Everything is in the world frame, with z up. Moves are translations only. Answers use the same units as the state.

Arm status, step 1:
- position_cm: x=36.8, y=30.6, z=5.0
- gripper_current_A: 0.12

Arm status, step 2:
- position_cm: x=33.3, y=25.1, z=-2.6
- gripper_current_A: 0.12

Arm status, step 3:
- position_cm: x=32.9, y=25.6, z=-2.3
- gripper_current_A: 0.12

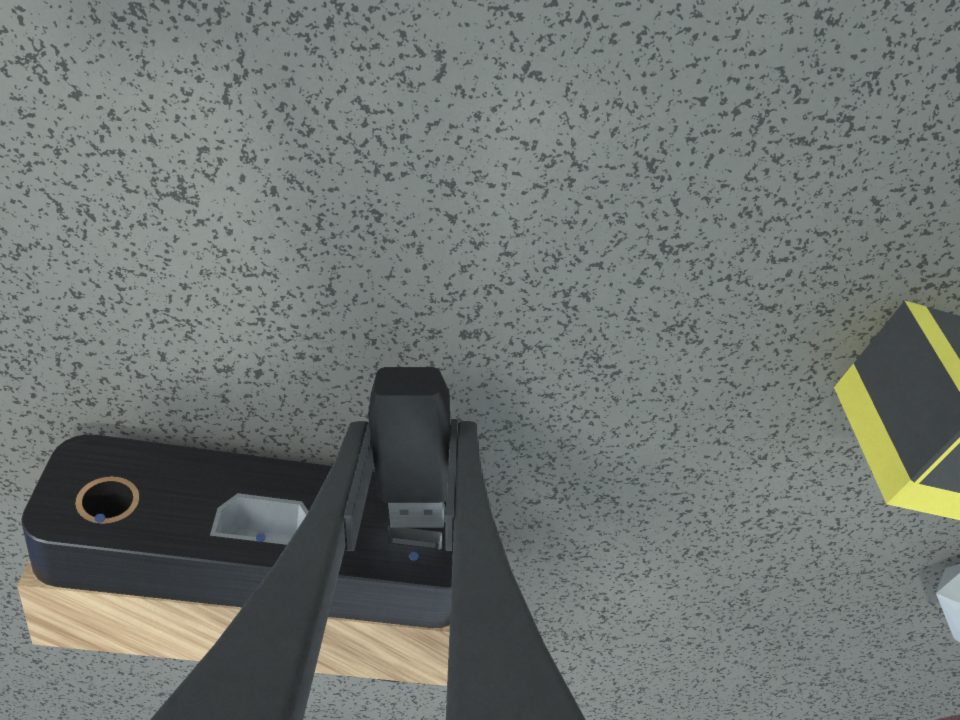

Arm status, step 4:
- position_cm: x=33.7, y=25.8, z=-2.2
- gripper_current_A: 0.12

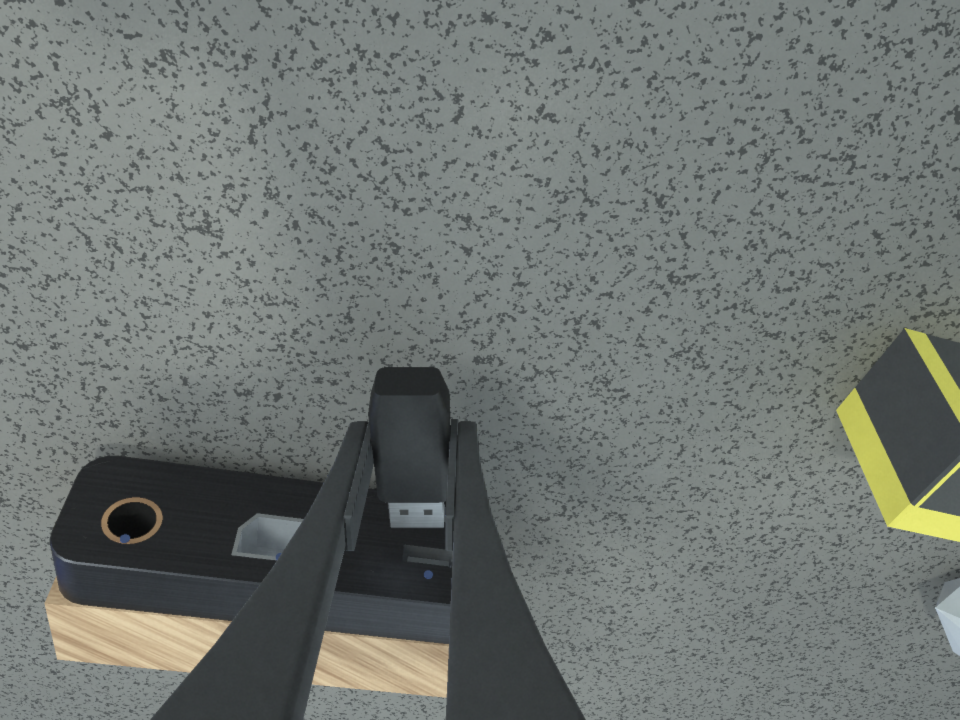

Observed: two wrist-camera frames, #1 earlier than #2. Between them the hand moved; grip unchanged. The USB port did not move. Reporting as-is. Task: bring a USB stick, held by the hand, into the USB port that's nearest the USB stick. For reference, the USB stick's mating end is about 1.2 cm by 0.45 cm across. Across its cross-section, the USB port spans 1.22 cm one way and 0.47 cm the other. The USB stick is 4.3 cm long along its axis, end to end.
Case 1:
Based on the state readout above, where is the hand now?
x=33.7, y=25.8, z=-2.2
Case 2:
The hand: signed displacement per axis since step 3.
x=0.8, y=0.2, z=0.1
